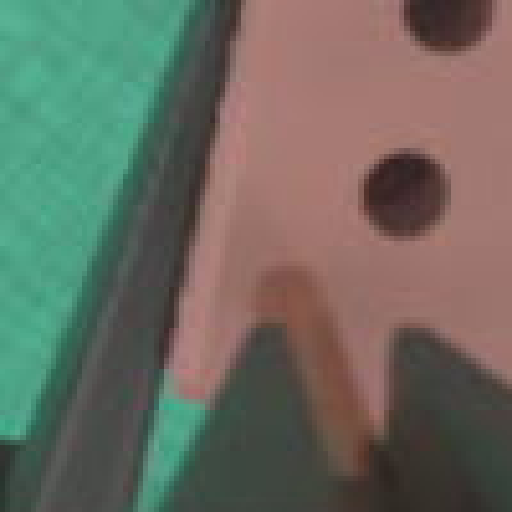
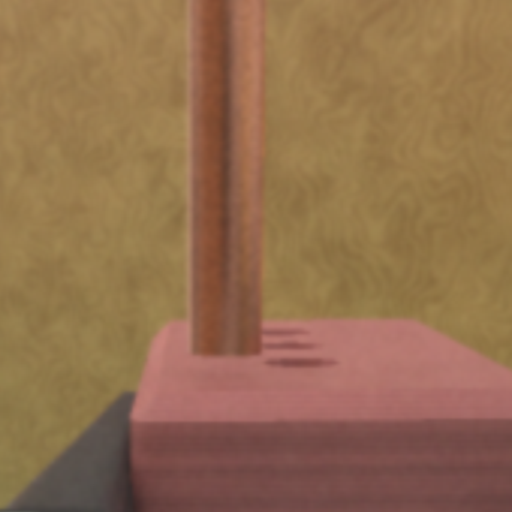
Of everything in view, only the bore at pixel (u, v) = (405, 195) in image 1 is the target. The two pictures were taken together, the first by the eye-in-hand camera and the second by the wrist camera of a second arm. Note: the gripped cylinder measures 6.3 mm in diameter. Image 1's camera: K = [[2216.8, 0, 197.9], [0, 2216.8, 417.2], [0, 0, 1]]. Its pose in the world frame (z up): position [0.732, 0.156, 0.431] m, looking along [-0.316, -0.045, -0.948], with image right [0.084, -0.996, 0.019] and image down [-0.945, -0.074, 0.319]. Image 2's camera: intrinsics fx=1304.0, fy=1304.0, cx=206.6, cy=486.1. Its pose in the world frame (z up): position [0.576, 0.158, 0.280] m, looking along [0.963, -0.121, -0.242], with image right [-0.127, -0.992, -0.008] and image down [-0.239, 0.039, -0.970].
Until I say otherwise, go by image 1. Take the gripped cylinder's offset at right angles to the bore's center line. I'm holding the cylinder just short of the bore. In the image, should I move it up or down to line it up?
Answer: up

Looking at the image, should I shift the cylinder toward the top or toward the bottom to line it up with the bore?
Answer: Shift it toward the top of the image.

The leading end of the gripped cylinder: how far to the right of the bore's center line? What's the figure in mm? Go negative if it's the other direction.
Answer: -9

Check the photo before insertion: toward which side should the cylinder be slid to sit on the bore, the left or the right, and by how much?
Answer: The right, 9 mm

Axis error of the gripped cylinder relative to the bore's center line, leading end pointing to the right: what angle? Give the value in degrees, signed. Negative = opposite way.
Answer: -1

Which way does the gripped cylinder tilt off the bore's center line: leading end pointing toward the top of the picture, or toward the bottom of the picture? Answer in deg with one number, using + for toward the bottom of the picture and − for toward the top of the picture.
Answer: -1
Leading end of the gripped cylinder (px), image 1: (288, 304)
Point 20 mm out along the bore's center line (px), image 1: (438, 251)
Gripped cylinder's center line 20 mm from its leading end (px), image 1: (310, 376)
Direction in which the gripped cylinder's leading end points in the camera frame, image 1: [-0.03, -0.30, 0.95]
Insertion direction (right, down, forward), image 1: [-0.03, -0.29, 0.96]
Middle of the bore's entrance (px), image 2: (301, 362)
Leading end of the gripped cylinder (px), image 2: (225, 352)
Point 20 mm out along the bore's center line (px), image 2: (302, 142)
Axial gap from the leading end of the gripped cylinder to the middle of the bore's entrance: 2 mm
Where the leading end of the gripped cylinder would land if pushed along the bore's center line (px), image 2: (225, 377)
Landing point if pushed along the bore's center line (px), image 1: (287, 297)

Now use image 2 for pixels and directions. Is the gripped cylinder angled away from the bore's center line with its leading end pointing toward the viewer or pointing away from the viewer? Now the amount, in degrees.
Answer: 0°
